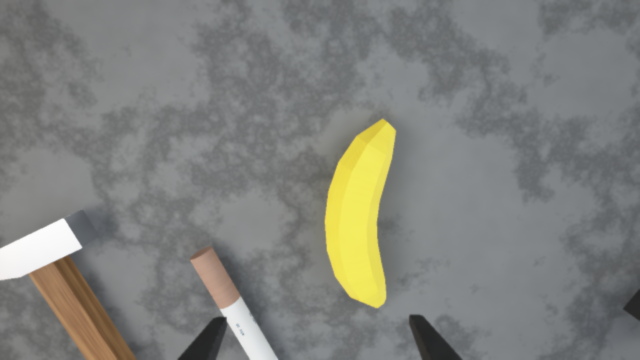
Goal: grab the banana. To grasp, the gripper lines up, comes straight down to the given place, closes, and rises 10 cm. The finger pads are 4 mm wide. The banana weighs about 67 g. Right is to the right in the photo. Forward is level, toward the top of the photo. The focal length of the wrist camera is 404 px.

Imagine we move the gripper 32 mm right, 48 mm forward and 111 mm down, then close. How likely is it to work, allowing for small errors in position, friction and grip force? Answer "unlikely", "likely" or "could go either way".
unlikely

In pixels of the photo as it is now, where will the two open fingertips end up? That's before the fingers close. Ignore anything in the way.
(321, 137) and (425, 136)

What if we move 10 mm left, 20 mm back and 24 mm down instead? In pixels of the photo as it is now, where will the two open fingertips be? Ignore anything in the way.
(217, 332) and (368, 330)

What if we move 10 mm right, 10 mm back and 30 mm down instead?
(267, 301) and (415, 299)

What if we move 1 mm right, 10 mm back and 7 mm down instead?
(236, 333) and (406, 331)

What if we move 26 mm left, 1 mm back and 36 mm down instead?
(184, 275) and (328, 274)

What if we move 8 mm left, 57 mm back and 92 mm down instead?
(251, 320) and (354, 318)

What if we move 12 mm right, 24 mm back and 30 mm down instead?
(274, 333) and (418, 332)
